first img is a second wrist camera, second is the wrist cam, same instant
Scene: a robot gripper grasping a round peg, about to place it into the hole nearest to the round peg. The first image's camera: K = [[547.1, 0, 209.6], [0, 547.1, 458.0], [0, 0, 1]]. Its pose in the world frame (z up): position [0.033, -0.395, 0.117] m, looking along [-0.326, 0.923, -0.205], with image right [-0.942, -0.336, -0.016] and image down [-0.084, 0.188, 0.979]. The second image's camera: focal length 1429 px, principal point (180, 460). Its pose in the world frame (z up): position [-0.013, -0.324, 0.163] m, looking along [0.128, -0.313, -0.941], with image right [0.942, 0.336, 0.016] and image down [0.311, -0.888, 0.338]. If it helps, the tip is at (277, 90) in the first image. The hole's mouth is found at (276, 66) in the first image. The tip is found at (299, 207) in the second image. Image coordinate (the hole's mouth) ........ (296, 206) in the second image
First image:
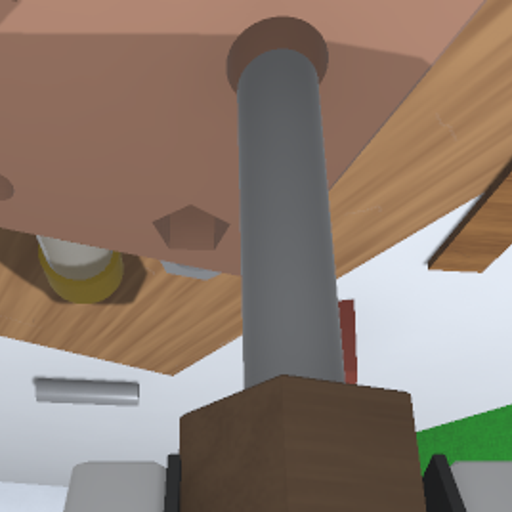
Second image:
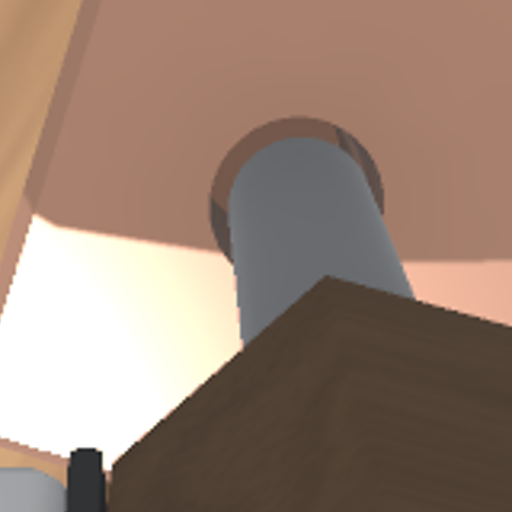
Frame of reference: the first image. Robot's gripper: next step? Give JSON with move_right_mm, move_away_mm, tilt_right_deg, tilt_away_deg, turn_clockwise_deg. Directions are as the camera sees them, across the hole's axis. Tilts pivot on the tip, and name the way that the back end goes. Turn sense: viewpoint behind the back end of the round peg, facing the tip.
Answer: {"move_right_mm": -0.1, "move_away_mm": -0.5, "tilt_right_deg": -2, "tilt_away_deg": 7, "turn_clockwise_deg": 0}
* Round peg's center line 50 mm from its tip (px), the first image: (296, 426)
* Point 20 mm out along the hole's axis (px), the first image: (278, 194)
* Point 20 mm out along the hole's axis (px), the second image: (324, 257)
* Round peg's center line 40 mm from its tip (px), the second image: (355, 432)
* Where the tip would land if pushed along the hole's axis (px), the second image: (295, 200)
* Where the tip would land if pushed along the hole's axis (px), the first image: (277, 69)
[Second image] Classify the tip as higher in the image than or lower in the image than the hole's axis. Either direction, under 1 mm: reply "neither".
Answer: neither
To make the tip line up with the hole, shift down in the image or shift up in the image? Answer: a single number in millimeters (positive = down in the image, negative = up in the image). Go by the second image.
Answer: +0.5
